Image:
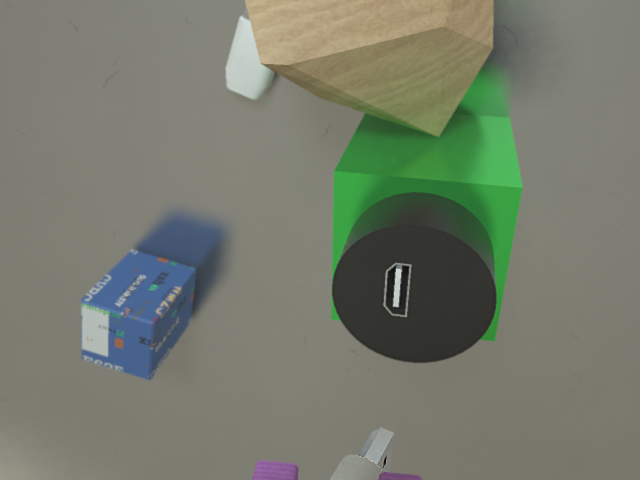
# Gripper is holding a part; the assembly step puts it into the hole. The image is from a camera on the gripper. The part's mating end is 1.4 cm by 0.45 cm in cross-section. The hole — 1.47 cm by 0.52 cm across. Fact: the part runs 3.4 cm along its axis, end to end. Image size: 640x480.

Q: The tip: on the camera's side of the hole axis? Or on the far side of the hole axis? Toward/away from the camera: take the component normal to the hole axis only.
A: far side
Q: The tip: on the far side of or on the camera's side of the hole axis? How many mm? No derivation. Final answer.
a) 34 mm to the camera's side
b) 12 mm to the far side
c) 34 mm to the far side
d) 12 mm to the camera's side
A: b
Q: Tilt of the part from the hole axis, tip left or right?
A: right
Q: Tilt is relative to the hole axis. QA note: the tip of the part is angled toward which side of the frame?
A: Right
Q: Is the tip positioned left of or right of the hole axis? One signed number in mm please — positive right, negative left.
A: 3
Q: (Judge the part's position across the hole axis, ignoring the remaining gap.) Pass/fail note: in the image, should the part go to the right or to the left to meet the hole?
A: To the left
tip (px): (381, 452)
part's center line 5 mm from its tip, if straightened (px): (378, 472)
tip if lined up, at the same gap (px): (373, 404)
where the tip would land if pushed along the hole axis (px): (401, 330)
